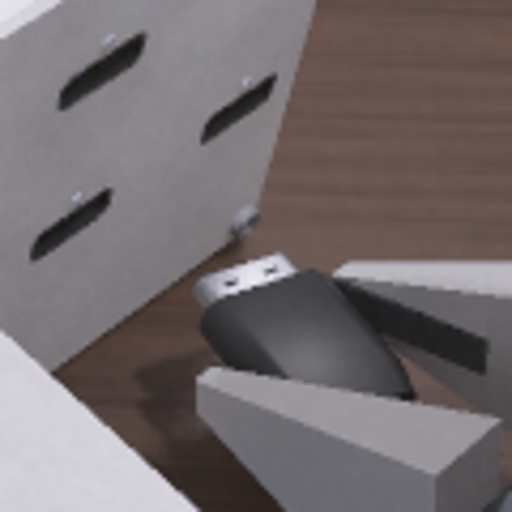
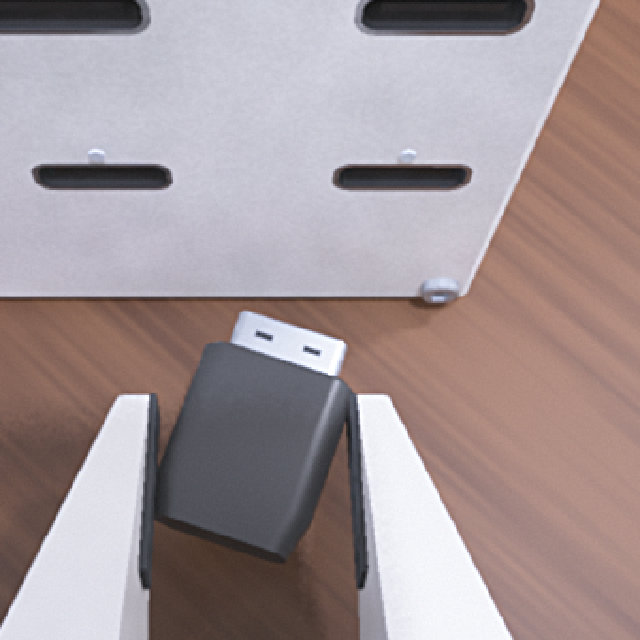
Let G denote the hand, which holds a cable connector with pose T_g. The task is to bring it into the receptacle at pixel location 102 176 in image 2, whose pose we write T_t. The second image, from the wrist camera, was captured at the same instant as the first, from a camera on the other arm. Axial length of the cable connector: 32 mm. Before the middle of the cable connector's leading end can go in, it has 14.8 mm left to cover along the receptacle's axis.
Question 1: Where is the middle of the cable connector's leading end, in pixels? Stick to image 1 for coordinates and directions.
(237, 274)
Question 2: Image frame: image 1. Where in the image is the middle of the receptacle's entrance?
(71, 224)
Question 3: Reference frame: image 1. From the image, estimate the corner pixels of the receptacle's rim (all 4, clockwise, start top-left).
(35, 239), (111, 187), (106, 210), (31, 262)
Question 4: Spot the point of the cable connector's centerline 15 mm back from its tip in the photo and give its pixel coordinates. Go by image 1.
(293, 340)
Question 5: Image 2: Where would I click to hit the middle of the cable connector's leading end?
(293, 331)
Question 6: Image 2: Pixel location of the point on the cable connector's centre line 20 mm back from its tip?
(248, 457)
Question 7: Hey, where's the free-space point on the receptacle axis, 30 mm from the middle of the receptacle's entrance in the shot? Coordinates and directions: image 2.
(93, 391)
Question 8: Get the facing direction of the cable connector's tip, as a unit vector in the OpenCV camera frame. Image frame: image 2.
[0.32, -0.90, 0.29]
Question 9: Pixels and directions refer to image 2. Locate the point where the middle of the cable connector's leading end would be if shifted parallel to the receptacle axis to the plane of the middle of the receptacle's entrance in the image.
(292, 238)
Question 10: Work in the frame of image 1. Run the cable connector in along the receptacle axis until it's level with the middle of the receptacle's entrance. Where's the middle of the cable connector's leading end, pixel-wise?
(163, 222)
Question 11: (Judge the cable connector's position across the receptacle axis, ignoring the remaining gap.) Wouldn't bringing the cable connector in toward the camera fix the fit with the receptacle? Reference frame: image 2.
Yes
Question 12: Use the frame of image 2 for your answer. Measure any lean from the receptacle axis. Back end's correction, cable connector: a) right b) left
a
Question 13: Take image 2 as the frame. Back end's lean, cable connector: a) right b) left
b
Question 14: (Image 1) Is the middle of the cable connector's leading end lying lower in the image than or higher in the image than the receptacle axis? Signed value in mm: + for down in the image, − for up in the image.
-8.4
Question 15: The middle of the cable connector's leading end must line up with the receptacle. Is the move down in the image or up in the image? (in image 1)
Down
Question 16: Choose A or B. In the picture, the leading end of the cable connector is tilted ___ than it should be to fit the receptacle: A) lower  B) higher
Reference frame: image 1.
B
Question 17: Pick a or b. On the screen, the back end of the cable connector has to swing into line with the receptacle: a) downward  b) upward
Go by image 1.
b
